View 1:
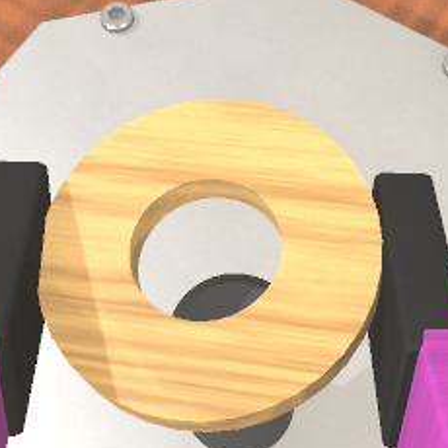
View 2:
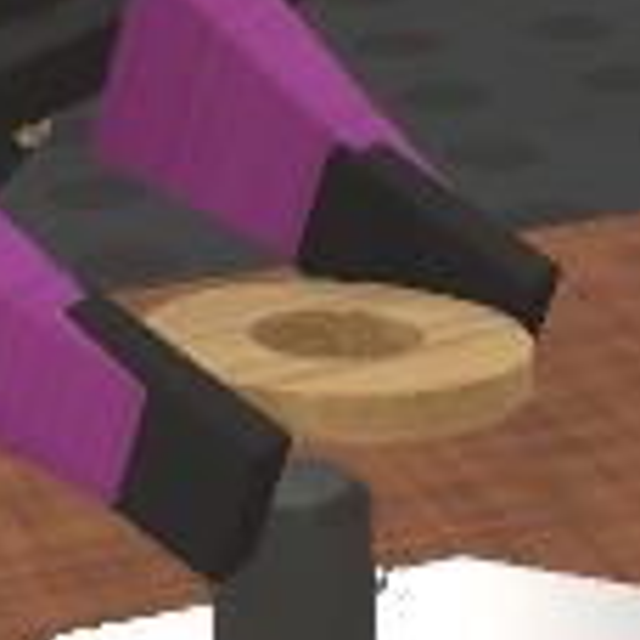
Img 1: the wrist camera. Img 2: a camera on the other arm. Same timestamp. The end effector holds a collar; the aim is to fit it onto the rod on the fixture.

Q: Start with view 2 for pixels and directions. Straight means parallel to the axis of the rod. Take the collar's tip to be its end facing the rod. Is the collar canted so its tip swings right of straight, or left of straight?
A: Left
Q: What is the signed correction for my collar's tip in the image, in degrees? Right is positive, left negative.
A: 4°
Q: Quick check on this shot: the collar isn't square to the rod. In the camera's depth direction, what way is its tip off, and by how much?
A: Toward the camera, 5°
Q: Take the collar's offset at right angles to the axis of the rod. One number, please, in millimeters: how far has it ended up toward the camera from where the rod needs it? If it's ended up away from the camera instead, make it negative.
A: +0.7 mm
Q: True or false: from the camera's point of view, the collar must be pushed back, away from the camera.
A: True
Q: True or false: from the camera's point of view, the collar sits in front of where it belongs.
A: True
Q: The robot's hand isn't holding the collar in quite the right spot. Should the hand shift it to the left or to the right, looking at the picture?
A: It should shift it to the left.
